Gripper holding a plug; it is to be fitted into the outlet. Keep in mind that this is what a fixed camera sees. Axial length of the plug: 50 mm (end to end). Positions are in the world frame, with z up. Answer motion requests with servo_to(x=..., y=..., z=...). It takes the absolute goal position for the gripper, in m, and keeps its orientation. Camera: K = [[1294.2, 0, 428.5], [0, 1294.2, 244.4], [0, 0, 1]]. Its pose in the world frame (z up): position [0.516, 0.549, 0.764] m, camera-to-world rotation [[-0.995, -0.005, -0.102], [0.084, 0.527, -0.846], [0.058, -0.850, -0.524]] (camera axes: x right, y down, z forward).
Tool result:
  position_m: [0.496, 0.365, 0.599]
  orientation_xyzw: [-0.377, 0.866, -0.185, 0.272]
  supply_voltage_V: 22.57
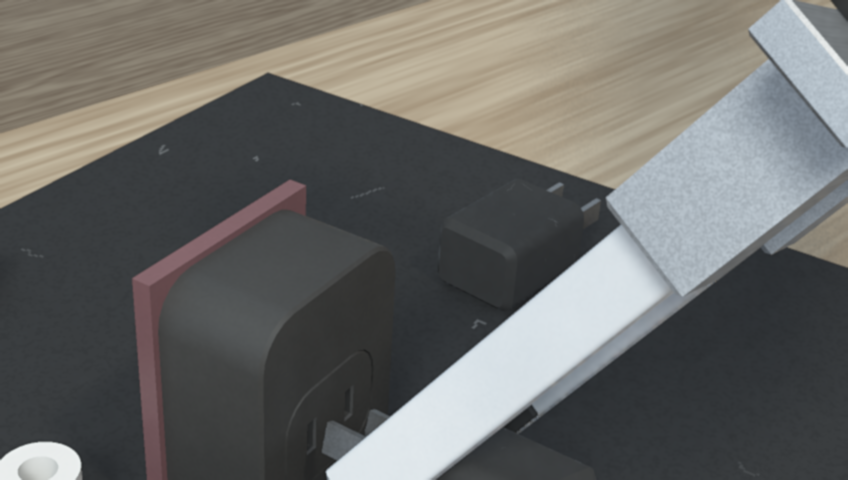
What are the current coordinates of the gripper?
[0.496, 0.365, 0.599]
